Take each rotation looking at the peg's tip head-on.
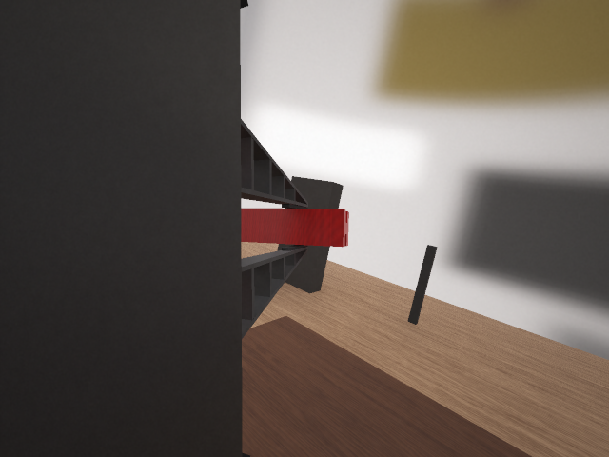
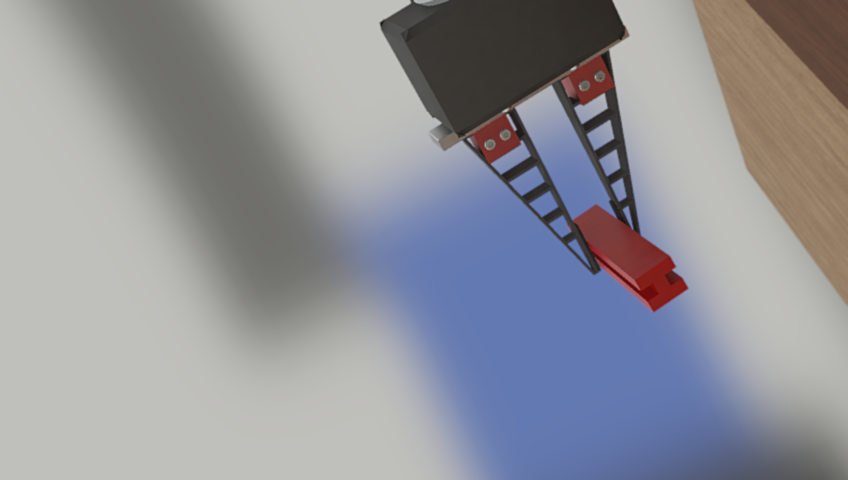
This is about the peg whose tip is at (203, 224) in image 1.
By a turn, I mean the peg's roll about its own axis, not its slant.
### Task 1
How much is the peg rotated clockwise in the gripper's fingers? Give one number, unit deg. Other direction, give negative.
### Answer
-2.9
